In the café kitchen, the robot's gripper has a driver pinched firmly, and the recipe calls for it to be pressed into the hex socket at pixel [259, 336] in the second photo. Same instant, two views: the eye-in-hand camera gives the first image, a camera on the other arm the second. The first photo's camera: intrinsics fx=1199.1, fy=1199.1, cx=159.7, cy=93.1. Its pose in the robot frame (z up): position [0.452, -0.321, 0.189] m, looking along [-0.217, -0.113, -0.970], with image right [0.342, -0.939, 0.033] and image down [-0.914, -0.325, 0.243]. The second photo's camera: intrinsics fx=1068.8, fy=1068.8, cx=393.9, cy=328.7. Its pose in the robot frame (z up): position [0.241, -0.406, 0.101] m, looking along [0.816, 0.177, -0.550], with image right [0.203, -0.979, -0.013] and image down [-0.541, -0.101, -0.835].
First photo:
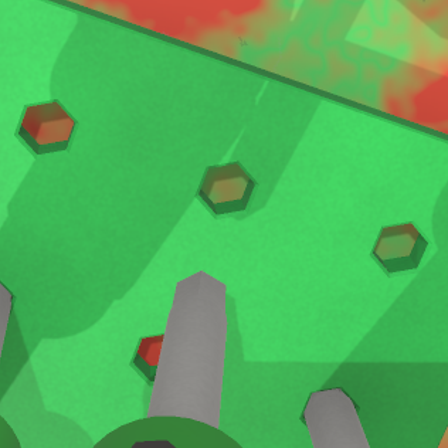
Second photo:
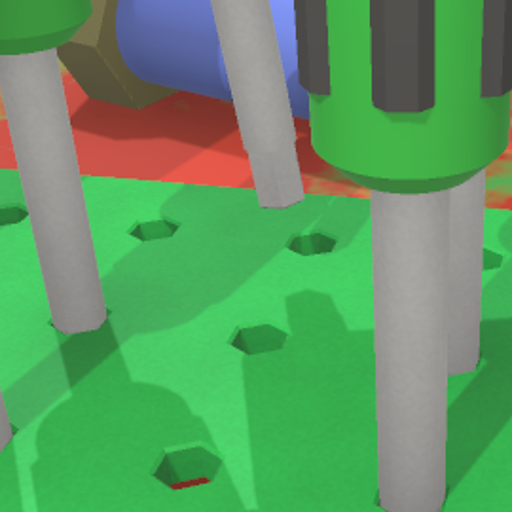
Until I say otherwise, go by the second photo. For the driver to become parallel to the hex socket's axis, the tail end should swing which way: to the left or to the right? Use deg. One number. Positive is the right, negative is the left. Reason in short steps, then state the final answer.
Tip at (282, 200)
30 mm back along its center line: (242, 14)
If it were straight, that would be at (267, 13)
The difference has a component of 24.9 px to the left
At about 6.91 px/mm, that's 24.9 / 6.91 = 3.6 mm
Its tail end leans asin(3.6 / 30) = 7° that way, so its tip points to the right
So: 7

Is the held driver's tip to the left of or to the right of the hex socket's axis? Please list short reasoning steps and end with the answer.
Tip at (282, 200), hex socket at (259, 336)
Gap along the axis ≈ 14.4 mm
Pushed straight in, it lands at (288, 277)
Its miss has a component of 34.1 px to the right
Scale that way ≈ 6.24 px/mm
Offset = 34.1 / 6.24 = 5.5 mm
So: Right

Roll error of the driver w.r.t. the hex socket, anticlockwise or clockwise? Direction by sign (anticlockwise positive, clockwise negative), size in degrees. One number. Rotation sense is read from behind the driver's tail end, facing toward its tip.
19

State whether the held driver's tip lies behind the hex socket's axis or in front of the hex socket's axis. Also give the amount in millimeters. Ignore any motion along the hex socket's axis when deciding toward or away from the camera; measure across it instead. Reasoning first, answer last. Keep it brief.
The second photo: tip at (282, 200), hex socket at (259, 336)
The first photo: tip at (201, 295), hex socket at (160, 359)
Let g be the gap along the axis, d the offset away from the second photo's camera, and s the offset to the right in the second photo
s ≈ 5.5 mm
In the second photo it looks 21.5 mm out along the axis: 0.84 g + 0.55 d - 0.01 s = 21.5
In the first photo it looks -8.7 mm out along the axis: 0.45 g - 0.89 d + 0.06 s = -8.7
Solving: g = 14.3 mm, d = 17.4 mm
So: Behind, 17.4 mm

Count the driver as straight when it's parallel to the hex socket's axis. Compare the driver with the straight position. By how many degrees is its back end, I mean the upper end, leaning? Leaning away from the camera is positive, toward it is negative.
+2°

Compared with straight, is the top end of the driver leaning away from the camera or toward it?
Away
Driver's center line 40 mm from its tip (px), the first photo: (182, 423)
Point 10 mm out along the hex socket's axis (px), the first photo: (162, 388)
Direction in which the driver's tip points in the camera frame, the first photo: [0.09, -0.20, 0.98]
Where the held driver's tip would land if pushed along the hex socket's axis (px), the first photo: (195, 259)

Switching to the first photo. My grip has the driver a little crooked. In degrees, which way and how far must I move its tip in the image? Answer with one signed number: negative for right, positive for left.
7°

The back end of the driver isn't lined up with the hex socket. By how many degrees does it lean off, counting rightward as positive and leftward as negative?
-7°
